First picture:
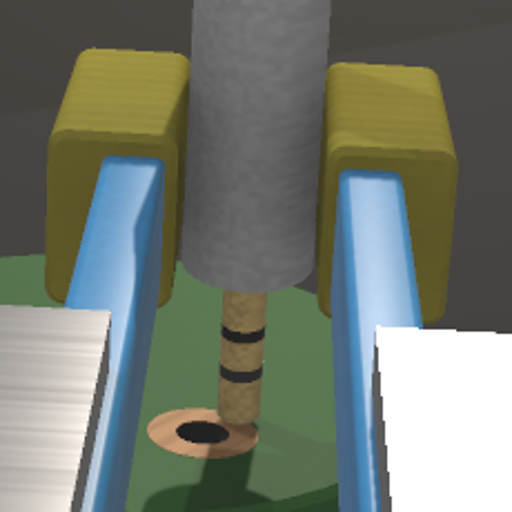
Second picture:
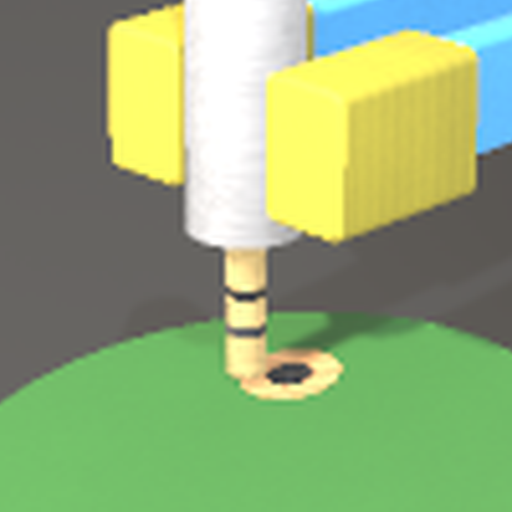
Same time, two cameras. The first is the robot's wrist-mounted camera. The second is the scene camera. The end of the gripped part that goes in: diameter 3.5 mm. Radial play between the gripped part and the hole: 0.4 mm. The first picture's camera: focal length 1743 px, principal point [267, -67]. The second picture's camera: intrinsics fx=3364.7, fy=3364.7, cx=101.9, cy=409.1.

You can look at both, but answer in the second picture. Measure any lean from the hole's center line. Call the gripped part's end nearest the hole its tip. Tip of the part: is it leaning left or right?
Left.

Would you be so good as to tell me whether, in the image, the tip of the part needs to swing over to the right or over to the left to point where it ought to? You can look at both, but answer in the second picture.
It needs to swing 6.6° over to the right.

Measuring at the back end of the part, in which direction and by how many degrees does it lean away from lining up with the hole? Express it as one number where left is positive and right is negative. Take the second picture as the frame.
-6.6°

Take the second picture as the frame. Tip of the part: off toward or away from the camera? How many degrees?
Toward, 4.0°

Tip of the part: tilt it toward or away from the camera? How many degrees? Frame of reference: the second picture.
Away, 4.0°

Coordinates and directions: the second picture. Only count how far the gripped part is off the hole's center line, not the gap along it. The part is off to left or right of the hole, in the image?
Left

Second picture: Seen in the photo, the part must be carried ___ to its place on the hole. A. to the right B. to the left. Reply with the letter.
A
